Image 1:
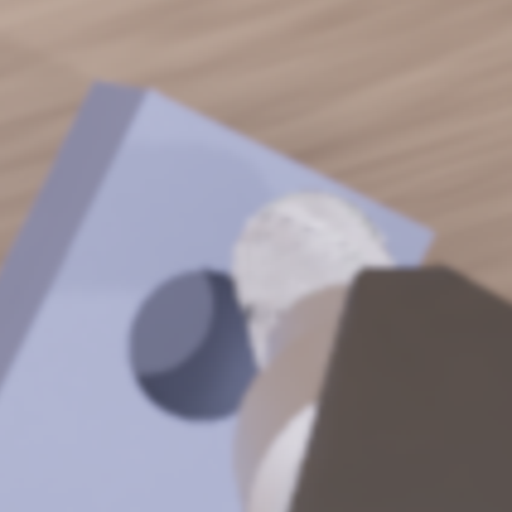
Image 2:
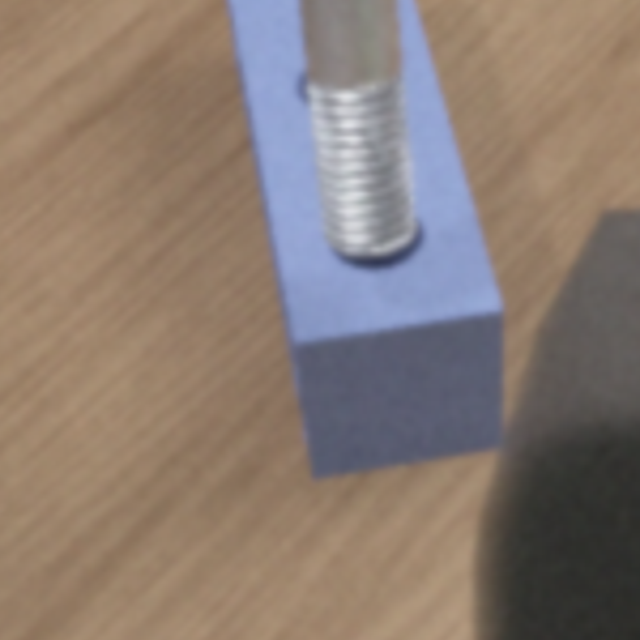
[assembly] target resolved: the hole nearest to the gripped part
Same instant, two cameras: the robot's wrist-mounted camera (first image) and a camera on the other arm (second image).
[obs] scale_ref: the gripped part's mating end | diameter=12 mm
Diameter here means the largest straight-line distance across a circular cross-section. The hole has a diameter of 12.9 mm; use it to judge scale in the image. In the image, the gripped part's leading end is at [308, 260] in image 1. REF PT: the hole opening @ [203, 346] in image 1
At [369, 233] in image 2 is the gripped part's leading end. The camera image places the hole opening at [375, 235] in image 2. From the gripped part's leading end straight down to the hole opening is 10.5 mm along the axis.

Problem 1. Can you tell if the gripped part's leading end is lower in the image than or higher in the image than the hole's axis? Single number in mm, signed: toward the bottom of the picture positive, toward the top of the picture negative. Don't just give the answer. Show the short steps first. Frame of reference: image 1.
Tip at [308, 260], hole at [203, 346]
Gap along the axis ≈ 10.5 mm
Pushed straight in, it lands at [276, 246]
Its miss has a component of 98.4 px toward the top of the picture
Scale that way ≈ 12.03 px/mm
Offset = 98.4 / 12.03 = 8.2 mm
Answer: -8.2
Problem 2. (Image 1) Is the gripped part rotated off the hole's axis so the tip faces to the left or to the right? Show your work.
Tip at [308, 260]
10 mm back along its center line: [324, 302]
If it were straight, that would be at [342, 274]
The difference has a component of 16.4 px to the left
At about 13.17 px/mm, that's 16.4 / 13.17 = 1.2 mm
Its rear end leans asin(1.2 / 10) = 7° that way, so its tip points to the right
Answer: right
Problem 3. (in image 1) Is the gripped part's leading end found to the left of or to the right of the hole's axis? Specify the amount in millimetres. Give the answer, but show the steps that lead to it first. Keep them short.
Tip at [308, 260], hole at [203, 346]
Gap along the axis ≈ 10.5 mm
Pushed straight in, it lands at [276, 246]
Its miss has a component of 72.2 px to the right
Scale that way ≈ 11.88 px/mm
Offset = 72.2 / 11.88 = 6.1 mm
Answer: right, 6.1 mm
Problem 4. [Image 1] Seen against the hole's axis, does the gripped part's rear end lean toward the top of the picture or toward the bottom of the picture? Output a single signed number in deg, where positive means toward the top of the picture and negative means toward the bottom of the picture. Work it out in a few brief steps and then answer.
Tip at [308, 260]
10 mm back along its center line: [324, 302]
If it were straight, that would be at [342, 274]
The difference has a component of 28.3 px toward the bottom of the picture
At about 13.4 px/mm, that's 28.3 / 13.4 = 2.1 mm
Its rear end leans asin(2.1 / 10) = 12° that way, so its tip points toward the top of the picture
Answer: -12
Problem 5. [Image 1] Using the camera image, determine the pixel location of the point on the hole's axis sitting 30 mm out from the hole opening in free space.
[291, 406]
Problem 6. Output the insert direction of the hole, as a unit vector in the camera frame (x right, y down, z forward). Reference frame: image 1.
[-0.11, -0.08, 0.99]
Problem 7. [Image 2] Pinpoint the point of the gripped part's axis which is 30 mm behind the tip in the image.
[349, 10]
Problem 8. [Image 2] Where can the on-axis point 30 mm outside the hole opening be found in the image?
[361, 59]
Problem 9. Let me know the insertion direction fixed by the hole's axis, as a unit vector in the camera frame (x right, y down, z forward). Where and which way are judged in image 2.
[0.09, 0.66, 0.75]
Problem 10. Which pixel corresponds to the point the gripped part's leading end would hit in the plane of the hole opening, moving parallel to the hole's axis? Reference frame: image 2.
[374, 291]
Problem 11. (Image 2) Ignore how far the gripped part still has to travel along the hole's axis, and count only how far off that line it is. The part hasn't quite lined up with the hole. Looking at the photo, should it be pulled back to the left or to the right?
It should be pulled back to the right.
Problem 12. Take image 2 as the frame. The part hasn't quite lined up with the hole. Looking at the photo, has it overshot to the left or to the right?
It has overshot to the left.
